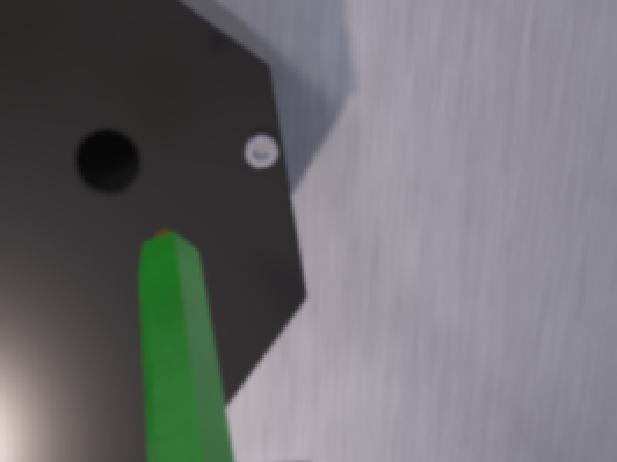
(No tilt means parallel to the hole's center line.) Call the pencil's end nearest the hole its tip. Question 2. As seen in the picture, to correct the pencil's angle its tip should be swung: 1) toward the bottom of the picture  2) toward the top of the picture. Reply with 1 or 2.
1
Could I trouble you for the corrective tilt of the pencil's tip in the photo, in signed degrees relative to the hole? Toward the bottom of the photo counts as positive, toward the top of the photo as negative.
+3°
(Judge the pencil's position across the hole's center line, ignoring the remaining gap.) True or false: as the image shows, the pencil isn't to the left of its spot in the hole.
True
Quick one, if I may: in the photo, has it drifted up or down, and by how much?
Down, 2.3 mm
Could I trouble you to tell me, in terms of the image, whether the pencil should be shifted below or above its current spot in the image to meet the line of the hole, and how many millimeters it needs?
Above, 2.3 mm
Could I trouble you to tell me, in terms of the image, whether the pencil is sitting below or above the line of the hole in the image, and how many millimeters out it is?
Below, 2.3 mm
